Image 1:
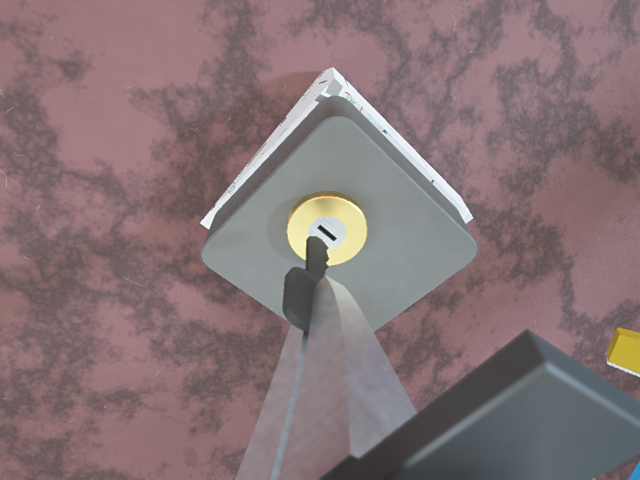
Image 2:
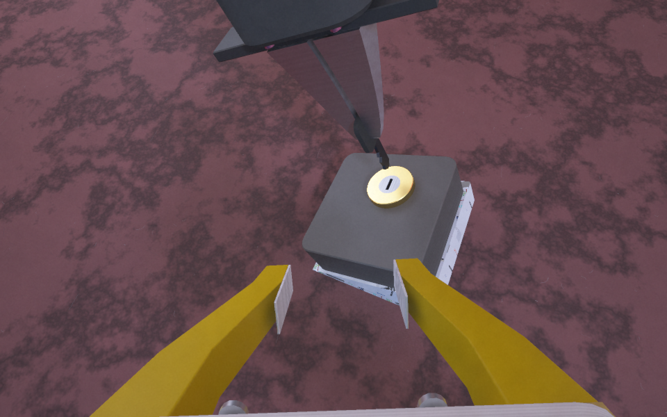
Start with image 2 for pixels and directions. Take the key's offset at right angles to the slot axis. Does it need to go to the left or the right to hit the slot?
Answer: left

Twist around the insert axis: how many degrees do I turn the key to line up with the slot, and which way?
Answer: 8°, clockwise

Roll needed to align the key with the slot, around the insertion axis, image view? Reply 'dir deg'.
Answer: cw 8

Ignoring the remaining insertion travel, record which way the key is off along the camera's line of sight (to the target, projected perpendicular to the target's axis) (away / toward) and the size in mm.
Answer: Away, 4.0 mm
